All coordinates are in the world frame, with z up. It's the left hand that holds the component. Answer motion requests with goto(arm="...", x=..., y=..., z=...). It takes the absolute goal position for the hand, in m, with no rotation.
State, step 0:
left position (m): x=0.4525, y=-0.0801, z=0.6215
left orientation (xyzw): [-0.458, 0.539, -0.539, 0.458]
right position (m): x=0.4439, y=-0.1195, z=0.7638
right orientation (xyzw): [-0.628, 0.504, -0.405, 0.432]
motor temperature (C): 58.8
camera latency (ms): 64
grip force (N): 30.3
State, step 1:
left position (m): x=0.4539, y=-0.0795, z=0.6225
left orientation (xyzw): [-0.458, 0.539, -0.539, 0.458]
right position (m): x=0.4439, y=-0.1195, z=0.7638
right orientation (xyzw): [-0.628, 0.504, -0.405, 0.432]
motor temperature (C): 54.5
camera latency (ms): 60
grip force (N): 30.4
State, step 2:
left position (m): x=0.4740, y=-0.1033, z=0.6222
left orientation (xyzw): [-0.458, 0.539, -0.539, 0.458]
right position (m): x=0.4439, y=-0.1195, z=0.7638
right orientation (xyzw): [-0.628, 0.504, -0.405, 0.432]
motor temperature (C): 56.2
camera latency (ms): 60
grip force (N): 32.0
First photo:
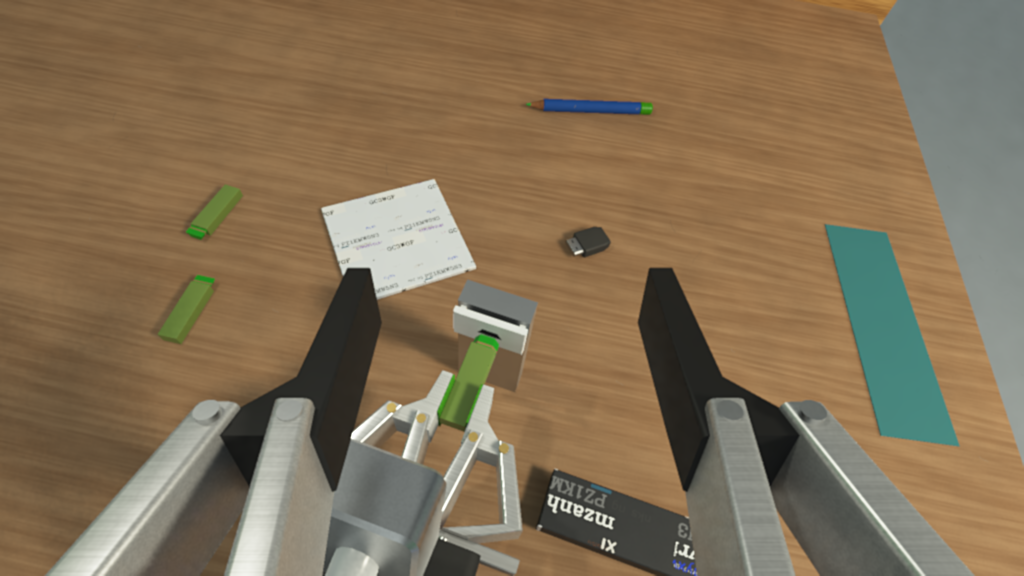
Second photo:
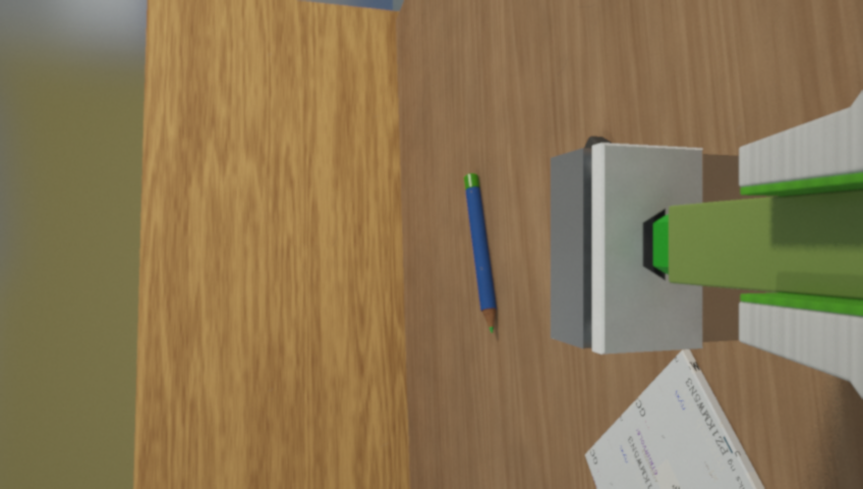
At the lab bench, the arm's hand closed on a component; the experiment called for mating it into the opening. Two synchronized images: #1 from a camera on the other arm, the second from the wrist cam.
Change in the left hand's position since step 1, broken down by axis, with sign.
x=0.0201, y=-0.0238, z=-0.0003
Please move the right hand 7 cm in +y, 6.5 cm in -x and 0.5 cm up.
goto(arm="right", x=0.3789, y=-0.0495, z=0.7688)
